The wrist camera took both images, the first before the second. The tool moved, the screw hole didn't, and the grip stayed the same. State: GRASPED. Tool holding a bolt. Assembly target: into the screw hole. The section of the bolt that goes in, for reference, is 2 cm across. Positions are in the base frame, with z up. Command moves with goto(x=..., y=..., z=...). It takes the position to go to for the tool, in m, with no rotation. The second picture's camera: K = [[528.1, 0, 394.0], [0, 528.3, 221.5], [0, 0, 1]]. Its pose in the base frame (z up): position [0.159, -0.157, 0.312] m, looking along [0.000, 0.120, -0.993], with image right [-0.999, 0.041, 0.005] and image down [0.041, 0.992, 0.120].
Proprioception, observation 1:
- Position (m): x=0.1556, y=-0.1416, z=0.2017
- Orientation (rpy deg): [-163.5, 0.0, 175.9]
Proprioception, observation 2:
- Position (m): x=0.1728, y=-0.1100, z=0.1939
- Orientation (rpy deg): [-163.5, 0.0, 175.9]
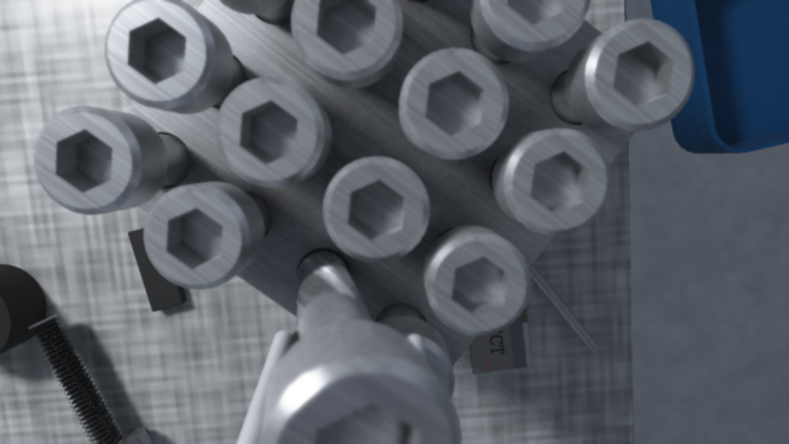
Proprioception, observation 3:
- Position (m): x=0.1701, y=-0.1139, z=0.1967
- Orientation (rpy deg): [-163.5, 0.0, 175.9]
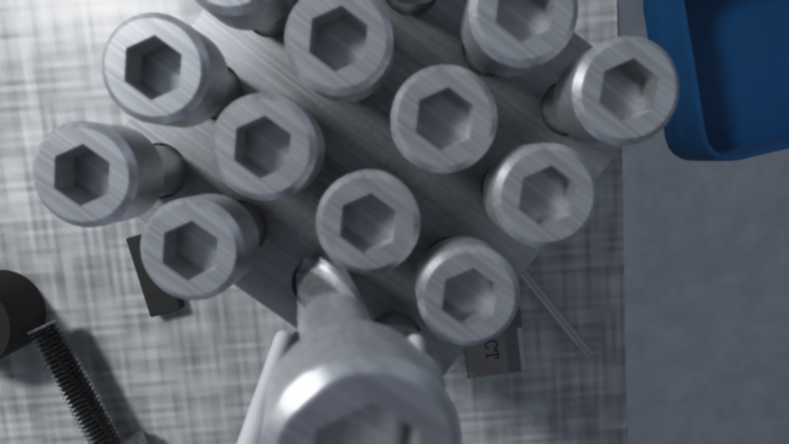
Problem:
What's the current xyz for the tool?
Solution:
x=0.1701, y=-0.1139, z=0.1967

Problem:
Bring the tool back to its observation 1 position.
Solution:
goto(x=0.1556, y=-0.1416, z=0.2017)

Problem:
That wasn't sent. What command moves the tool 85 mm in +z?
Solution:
goto(x=0.1701, y=-0.1139, z=0.2817)
